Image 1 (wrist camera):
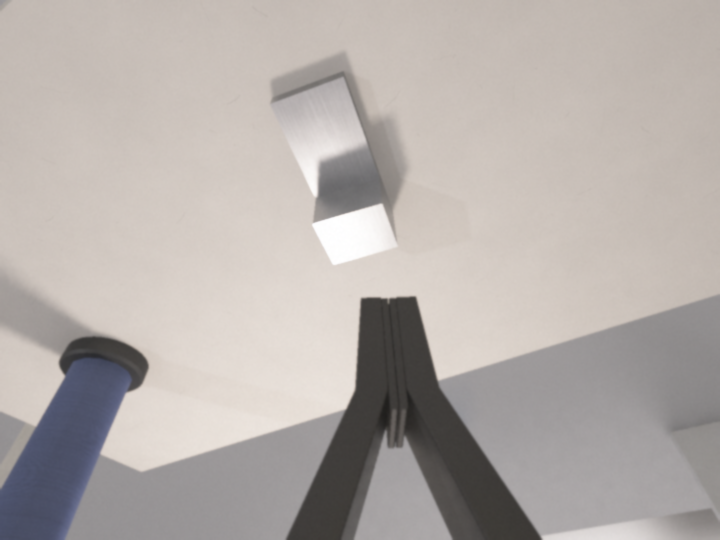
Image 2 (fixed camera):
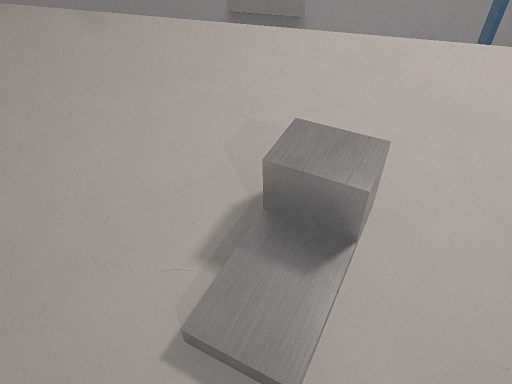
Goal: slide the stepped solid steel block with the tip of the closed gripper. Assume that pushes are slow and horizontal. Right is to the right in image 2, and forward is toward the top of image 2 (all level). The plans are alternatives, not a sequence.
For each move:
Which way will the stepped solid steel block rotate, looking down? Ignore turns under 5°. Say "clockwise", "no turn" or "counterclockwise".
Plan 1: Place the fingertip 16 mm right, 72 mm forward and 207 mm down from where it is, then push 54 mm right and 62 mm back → counterclockwise
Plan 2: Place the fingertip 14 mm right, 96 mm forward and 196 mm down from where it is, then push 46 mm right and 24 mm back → clockwise
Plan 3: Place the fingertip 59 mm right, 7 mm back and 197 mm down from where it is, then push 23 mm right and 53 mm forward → counterclockwise
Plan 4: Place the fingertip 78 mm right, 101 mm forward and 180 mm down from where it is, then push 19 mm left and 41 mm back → counterclockwise
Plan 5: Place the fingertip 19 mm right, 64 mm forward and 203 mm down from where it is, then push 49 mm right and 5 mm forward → clockwise
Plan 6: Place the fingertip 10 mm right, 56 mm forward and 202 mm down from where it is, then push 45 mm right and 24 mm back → counterclockwise
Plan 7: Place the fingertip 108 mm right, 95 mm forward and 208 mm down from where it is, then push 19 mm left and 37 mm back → clockwise
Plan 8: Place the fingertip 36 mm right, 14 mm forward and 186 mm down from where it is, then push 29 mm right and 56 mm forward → clockwise
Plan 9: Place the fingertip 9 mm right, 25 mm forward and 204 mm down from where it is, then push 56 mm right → counterclockwise
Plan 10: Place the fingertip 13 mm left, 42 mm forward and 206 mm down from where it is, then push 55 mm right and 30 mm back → counterclockwise
